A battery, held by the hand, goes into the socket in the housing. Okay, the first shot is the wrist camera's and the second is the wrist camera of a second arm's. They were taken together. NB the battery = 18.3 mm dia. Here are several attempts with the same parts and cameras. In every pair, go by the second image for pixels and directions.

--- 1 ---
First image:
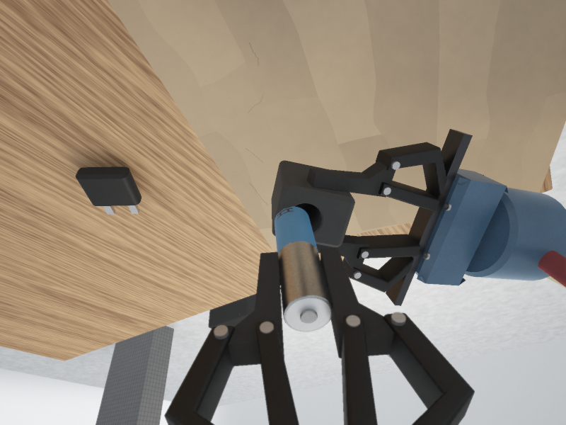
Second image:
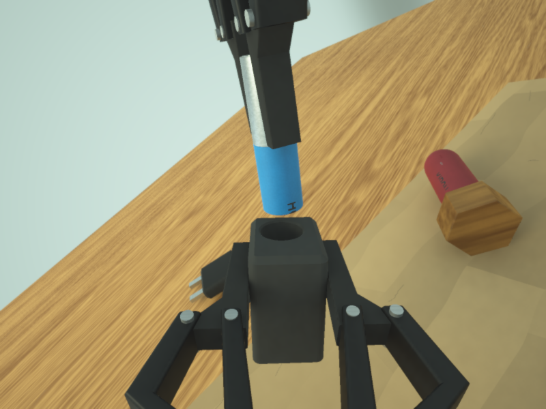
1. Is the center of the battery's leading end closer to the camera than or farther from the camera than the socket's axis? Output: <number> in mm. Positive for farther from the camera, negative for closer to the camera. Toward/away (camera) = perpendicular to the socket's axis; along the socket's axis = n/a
8

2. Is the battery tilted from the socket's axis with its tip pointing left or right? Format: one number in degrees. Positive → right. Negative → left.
6

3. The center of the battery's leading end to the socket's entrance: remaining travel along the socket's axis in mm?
8 mm

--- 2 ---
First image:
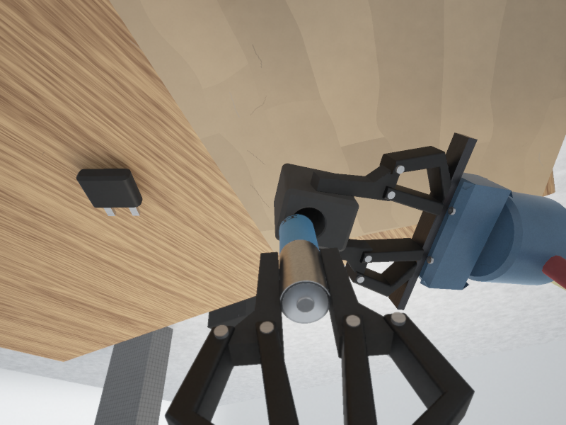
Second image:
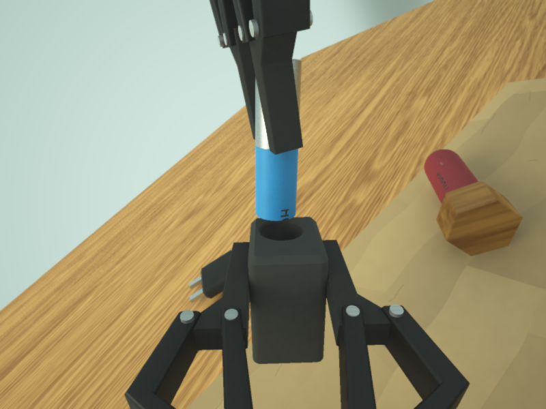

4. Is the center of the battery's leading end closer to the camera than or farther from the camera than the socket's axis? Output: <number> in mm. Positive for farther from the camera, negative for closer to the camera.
6

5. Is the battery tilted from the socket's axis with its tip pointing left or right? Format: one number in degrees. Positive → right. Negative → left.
-2

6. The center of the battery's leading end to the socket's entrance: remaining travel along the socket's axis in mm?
5 mm

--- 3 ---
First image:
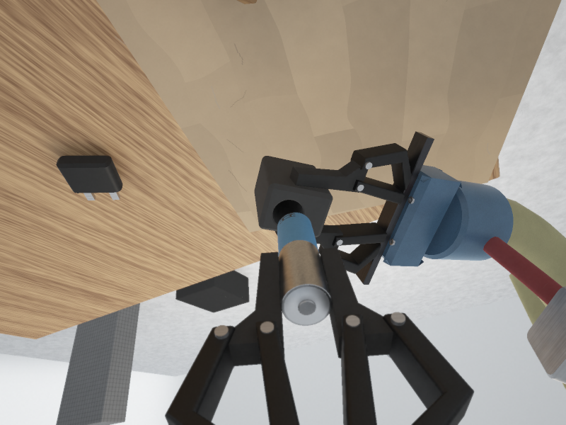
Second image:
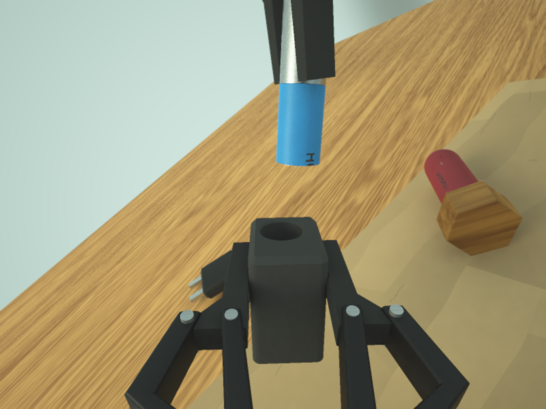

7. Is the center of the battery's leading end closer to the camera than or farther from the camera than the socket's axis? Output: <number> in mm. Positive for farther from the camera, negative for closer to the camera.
3

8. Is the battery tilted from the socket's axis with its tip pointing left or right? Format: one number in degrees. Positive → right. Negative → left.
-3

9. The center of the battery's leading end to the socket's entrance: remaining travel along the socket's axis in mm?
30 mm

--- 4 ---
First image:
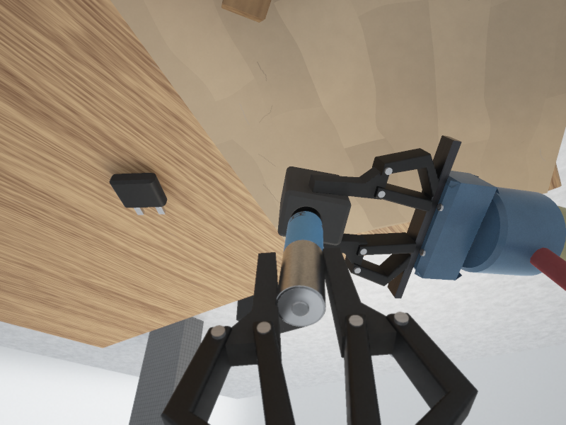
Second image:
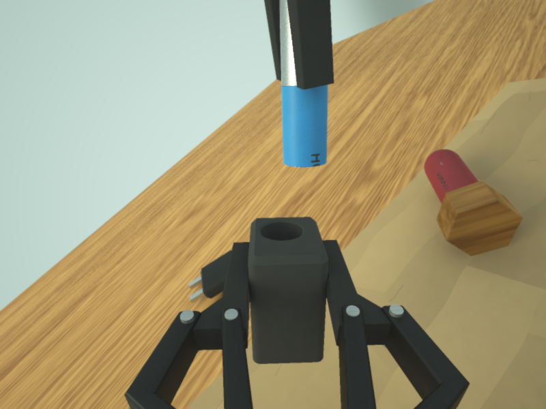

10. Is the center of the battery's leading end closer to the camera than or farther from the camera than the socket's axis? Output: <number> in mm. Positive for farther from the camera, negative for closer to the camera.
4

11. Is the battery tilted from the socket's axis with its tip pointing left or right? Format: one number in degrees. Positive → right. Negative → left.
1

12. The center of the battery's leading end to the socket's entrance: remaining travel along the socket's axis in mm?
29 mm
